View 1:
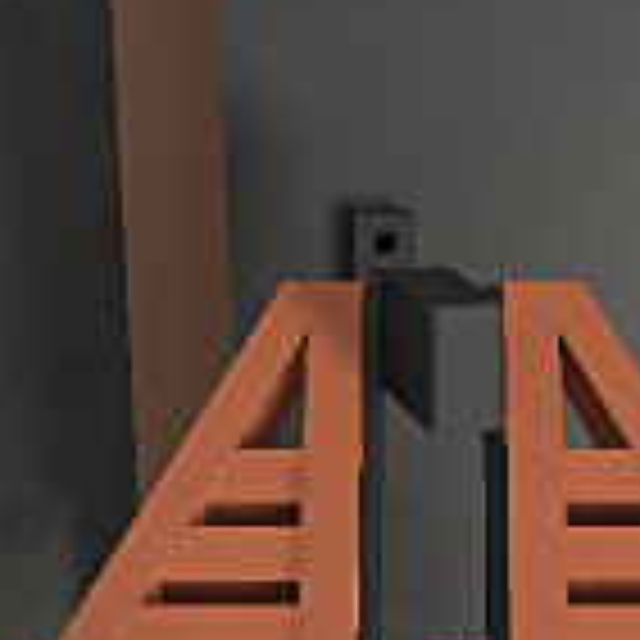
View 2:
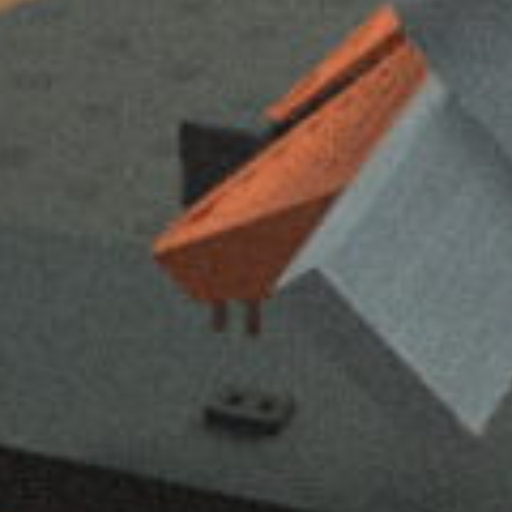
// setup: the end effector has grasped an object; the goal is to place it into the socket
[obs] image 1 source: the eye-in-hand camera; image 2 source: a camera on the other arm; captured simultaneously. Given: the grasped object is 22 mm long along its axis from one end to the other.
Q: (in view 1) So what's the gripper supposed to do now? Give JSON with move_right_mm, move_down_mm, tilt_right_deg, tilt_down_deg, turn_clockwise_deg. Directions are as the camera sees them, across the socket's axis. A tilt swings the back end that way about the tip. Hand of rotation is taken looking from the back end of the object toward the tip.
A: {"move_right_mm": 1.4, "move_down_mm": -0.6, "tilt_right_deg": -10, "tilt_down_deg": 0, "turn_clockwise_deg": 0}
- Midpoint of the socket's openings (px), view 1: [385, 265]
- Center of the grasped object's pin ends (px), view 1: [377, 298]
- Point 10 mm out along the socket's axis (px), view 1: [398, 292]
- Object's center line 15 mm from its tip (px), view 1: [437, 345]
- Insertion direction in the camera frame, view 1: [-0.11, -0.29, 0.95]
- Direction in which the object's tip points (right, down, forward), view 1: [-0.28, -0.28, 0.92]
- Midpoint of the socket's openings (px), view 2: [248, 402]
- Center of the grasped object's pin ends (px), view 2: [236, 332]
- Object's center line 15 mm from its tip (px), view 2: [231, 185]
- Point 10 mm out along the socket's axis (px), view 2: [237, 316]
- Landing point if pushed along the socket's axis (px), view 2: [247, 411]
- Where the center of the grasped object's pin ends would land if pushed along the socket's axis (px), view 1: [367, 274]
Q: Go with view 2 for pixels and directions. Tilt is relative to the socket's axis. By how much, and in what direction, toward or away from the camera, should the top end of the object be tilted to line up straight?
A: 8° toward the camera
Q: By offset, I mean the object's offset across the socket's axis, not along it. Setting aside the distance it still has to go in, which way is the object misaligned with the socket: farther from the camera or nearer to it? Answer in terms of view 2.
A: Nearer
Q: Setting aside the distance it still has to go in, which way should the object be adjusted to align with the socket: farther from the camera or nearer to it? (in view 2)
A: Farther
